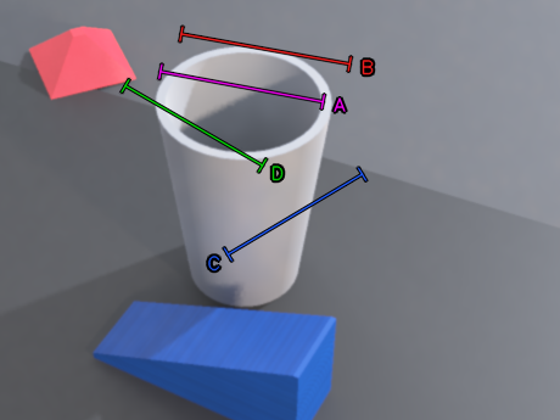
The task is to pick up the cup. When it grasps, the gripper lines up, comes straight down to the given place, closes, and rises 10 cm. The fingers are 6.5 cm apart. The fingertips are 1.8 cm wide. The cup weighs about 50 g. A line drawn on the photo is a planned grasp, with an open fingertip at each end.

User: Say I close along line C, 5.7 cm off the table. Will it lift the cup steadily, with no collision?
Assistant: No.
